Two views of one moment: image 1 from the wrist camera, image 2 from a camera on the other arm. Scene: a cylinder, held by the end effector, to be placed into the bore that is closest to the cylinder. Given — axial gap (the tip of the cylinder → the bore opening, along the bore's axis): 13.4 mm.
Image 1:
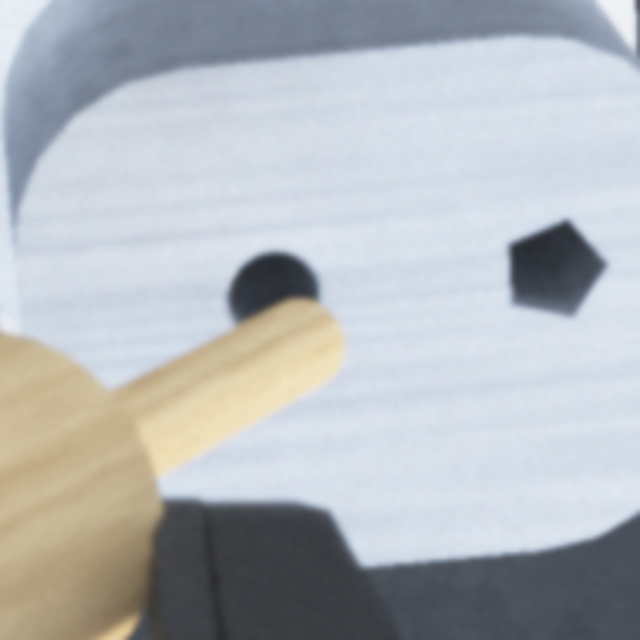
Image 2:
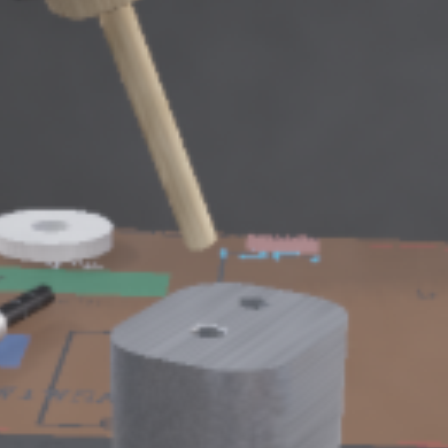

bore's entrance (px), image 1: (274, 297)
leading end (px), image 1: (302, 343)
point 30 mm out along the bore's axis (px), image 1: (332, 489)
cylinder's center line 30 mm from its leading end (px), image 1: (80, 462)
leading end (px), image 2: (201, 240)
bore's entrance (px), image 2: (208, 331)
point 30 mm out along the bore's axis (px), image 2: (212, 125)
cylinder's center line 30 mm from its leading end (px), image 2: (131, 55)
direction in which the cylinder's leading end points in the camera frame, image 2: [0.27, 0.68, 0.68]
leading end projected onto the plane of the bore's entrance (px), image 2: (199, 328)
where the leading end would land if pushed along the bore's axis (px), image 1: (278, 266)

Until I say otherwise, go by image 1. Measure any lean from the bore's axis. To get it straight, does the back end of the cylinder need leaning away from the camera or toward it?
Away from the camera

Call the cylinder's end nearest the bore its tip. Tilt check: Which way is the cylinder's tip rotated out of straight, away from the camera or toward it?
The tip is rotated 14.4° away from the camera.

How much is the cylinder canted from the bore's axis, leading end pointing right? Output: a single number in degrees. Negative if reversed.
20.8

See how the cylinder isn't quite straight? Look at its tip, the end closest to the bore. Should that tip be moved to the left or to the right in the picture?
Left

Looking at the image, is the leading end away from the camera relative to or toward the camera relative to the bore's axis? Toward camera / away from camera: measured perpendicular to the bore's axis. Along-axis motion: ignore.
toward

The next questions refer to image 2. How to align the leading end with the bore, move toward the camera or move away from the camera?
toward

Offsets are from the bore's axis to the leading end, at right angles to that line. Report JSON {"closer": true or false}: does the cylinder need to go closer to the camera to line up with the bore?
{"closer": true}
